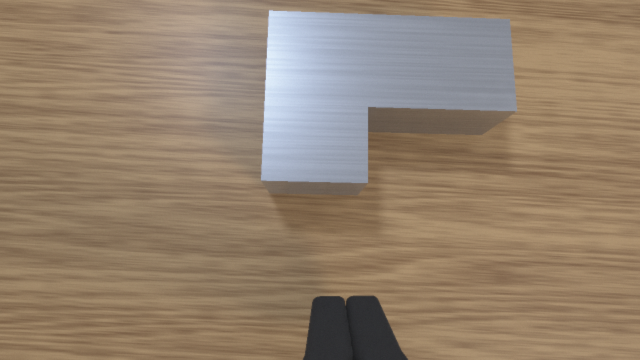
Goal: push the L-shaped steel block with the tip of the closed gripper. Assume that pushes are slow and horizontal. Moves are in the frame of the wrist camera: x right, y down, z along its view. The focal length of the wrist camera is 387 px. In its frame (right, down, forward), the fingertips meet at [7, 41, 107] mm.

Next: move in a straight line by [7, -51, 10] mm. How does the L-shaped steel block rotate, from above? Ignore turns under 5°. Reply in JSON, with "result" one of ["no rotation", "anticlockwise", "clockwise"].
{"result": "no rotation"}

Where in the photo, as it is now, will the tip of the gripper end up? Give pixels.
[365, 146]

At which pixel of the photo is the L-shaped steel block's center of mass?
[368, 94]

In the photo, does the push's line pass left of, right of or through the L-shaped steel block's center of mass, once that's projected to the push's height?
Through it
